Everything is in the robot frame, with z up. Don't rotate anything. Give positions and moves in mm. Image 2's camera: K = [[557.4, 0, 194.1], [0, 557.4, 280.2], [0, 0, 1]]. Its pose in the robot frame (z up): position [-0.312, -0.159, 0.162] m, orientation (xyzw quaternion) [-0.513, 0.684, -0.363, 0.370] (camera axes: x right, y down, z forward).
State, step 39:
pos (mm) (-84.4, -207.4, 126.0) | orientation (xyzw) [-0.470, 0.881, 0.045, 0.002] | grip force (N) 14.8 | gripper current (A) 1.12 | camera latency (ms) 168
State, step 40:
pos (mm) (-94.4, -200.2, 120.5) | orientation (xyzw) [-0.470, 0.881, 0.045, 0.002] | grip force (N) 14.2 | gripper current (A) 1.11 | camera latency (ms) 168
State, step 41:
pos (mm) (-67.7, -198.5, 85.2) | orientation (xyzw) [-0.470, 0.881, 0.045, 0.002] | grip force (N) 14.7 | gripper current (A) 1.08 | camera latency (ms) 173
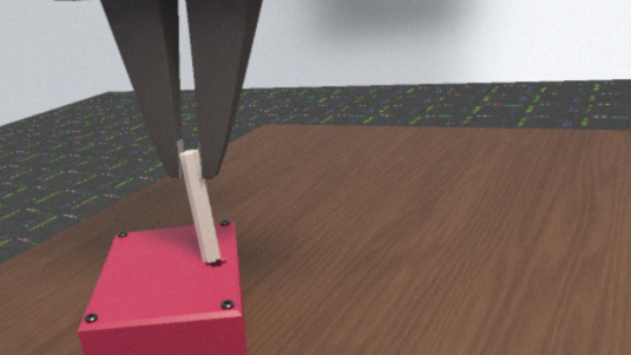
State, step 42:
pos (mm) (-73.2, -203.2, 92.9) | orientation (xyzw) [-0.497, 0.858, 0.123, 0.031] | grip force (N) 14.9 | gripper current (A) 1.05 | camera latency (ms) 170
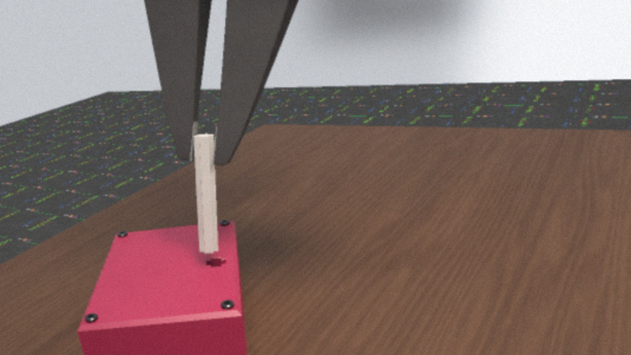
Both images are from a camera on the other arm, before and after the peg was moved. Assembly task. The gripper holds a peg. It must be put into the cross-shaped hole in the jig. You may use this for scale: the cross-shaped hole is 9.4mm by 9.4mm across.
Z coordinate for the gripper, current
92.9

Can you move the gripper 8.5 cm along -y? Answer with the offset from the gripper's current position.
(0.0, -85.0, 0.0)

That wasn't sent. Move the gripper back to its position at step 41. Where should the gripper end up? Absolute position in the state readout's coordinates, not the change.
(-67.7, -198.5, 85.2)

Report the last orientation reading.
[-0.497, 0.858, 0.123, 0.031]
